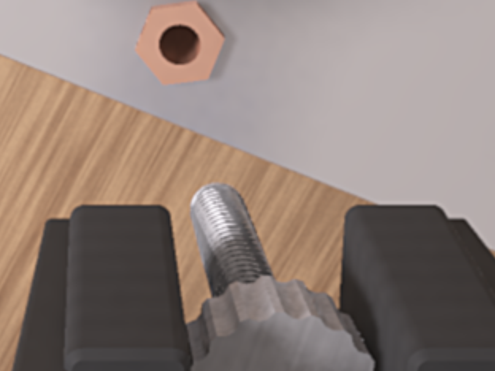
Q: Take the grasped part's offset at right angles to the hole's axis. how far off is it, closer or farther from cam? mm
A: farther, 4.7 mm

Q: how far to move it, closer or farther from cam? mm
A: closer, 4.7 mm

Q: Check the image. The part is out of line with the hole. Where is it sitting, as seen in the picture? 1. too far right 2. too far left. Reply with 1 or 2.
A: 1

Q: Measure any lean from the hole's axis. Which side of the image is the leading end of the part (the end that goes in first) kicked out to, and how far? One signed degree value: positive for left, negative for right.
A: 5°

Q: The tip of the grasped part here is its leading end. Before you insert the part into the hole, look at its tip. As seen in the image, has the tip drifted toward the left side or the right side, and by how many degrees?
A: The left side, 5 degrees

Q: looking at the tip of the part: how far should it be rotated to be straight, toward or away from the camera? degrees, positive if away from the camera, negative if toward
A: -4°

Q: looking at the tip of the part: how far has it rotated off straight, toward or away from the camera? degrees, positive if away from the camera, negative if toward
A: +4°
